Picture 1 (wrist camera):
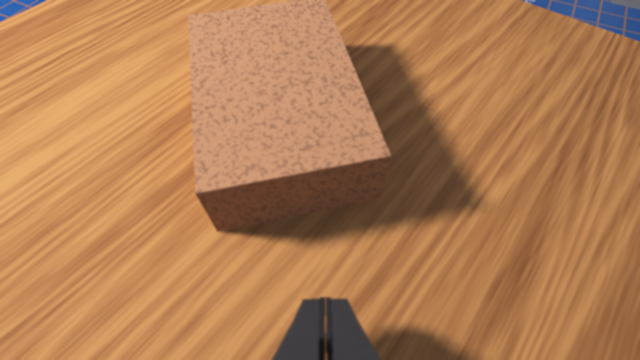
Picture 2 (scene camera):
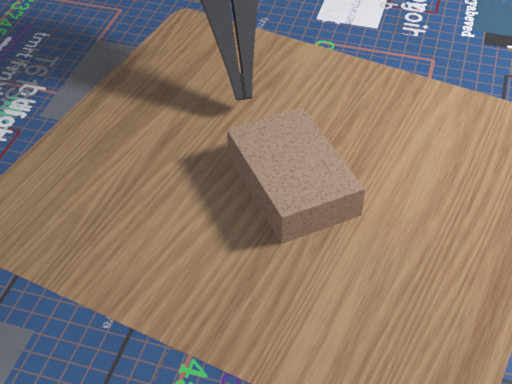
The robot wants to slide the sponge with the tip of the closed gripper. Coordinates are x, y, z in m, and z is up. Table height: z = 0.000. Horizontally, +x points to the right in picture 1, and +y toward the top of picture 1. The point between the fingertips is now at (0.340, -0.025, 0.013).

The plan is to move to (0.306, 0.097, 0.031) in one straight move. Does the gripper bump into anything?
Yes.

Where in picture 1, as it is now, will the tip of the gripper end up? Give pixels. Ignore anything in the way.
(242, 8)
